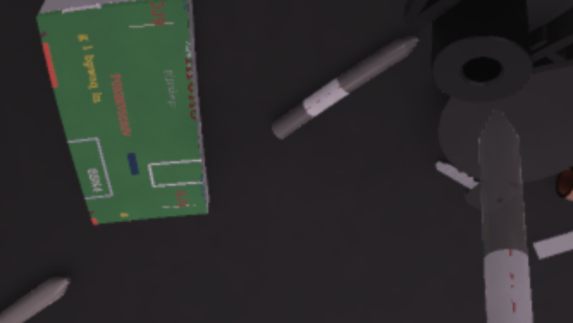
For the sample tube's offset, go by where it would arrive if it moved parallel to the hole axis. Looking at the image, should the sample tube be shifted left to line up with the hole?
Yes
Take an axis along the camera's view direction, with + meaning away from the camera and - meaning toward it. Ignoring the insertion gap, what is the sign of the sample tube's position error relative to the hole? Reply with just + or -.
-
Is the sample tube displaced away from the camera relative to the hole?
No
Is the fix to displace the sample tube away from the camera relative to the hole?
Yes
